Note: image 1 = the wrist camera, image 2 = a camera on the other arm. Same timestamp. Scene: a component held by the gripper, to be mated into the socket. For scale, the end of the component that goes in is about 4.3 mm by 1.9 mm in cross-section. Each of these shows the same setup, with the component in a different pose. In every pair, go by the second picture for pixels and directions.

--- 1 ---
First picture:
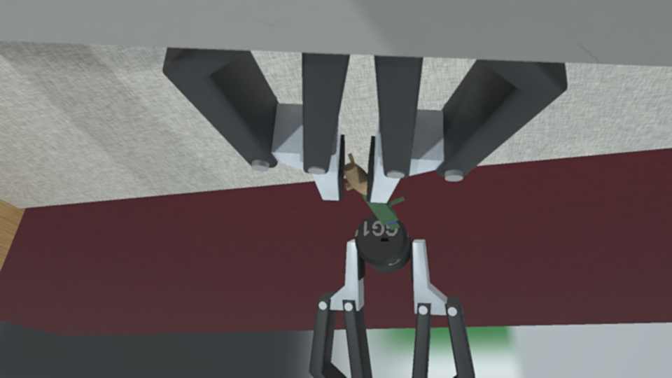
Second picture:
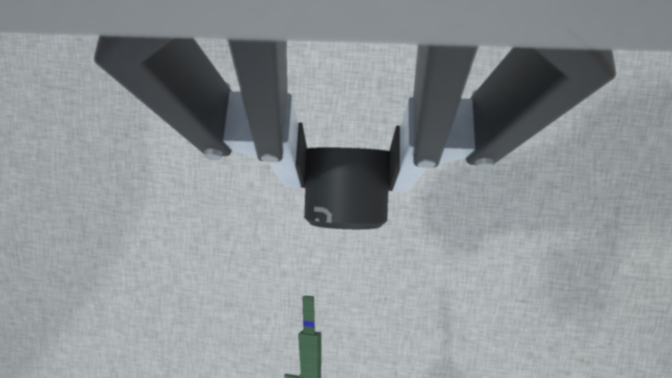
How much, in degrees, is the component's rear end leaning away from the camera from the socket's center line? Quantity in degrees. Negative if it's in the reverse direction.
1
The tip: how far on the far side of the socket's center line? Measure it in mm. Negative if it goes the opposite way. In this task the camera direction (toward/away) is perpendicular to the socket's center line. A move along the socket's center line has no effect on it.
0.9
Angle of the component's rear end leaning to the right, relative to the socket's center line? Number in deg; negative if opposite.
4
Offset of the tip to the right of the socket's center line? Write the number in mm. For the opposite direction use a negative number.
-9.2
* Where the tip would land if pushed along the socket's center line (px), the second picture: (311, 224)
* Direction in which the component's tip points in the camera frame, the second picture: [-0.03, -1.00, -0.06]
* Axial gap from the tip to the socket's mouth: 24.8 mm

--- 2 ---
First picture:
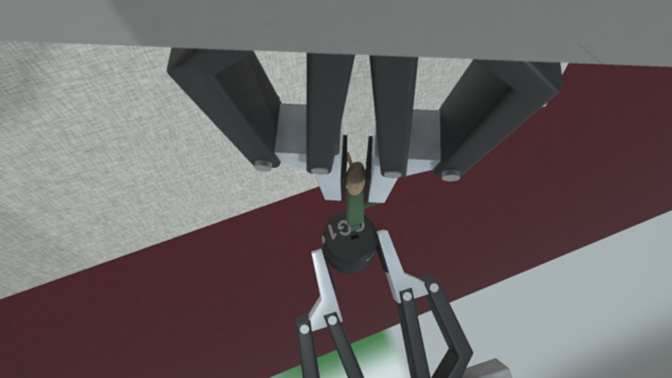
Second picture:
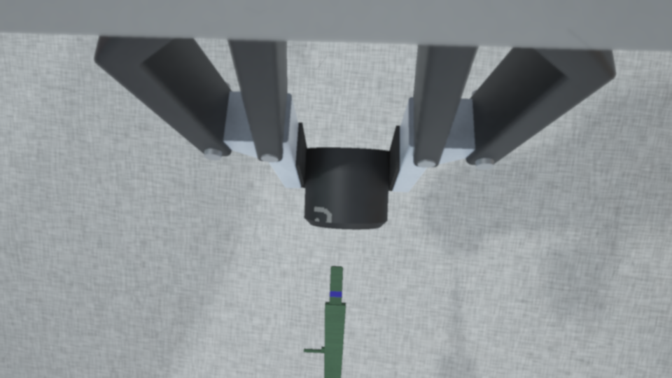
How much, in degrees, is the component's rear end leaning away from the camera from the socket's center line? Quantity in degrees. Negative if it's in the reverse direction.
0
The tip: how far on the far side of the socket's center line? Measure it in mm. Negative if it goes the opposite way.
0.0
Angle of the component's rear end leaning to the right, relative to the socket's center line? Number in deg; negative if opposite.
0
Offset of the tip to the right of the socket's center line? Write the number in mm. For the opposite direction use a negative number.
0.1
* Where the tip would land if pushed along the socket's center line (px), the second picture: (338, 225)
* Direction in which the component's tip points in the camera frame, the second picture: [0.04, -1.00, -0.03]
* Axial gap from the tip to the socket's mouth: 14.0 mm

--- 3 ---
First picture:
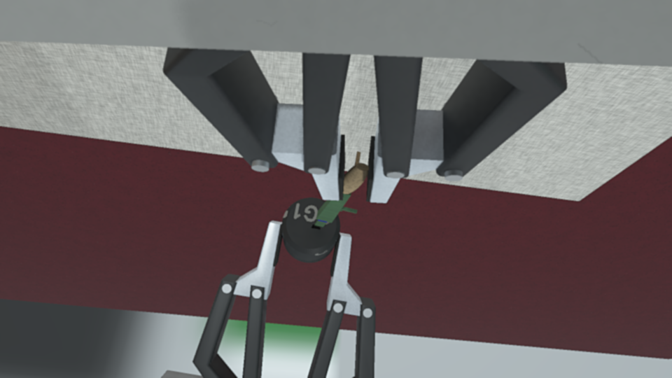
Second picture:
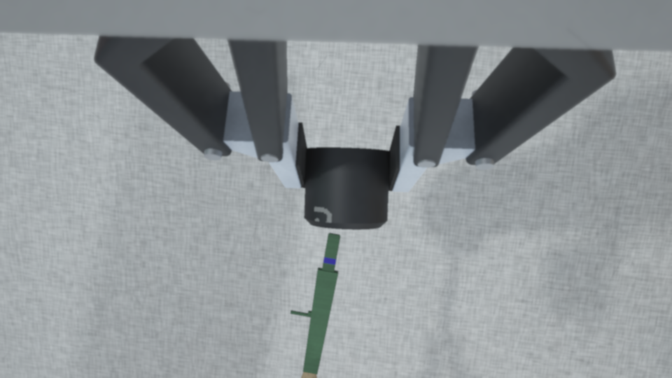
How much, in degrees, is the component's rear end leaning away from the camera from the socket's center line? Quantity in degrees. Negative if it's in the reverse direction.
2
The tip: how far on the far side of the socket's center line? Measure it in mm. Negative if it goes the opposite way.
0.6
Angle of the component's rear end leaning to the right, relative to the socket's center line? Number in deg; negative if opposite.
-8
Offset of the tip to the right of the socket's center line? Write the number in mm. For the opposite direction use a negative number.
-1.1
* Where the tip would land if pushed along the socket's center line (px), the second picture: (334, 224)
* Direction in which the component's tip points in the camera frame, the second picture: [0.17, -0.98, -0.06]
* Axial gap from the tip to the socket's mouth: 3.1 mm
